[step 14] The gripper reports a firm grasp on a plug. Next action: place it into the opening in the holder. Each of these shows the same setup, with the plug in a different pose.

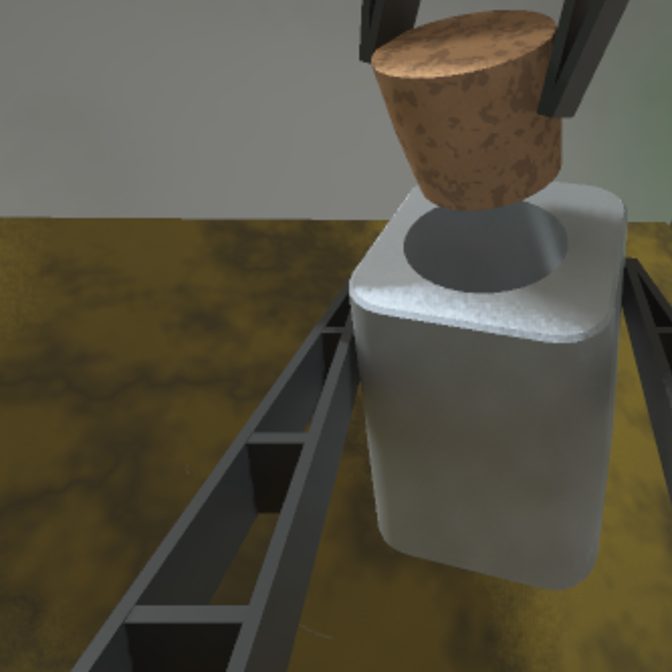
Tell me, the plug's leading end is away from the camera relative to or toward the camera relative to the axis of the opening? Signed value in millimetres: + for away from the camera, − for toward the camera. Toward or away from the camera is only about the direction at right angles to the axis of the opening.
3.3

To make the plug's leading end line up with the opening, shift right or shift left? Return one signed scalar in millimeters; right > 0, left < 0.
-1.0

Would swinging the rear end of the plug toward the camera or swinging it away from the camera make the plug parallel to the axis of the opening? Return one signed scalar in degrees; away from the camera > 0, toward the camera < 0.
0

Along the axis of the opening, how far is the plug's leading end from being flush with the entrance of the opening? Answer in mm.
11.3 mm

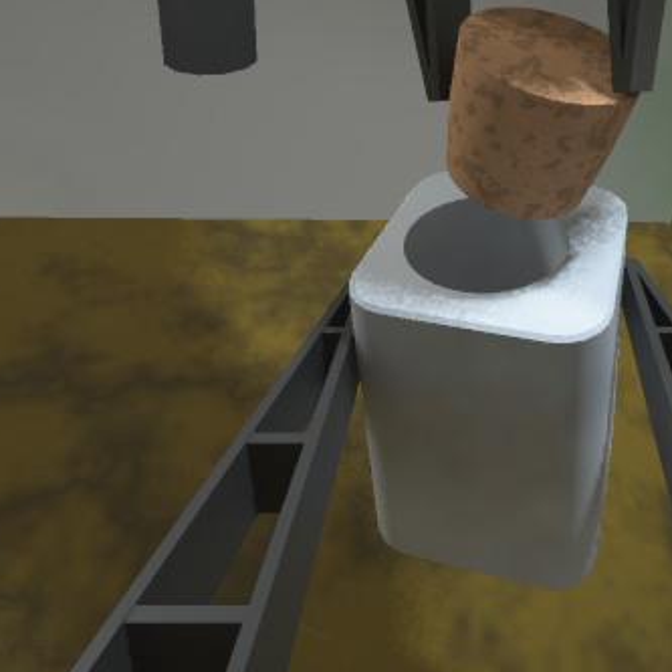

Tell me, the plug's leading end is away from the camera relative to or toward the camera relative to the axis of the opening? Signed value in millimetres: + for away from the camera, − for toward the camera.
3.8

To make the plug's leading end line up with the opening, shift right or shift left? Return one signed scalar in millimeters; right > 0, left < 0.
-5.2

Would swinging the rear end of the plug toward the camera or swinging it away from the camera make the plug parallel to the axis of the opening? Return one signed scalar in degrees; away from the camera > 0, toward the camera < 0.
8

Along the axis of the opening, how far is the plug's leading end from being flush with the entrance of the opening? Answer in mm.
11.0 mm
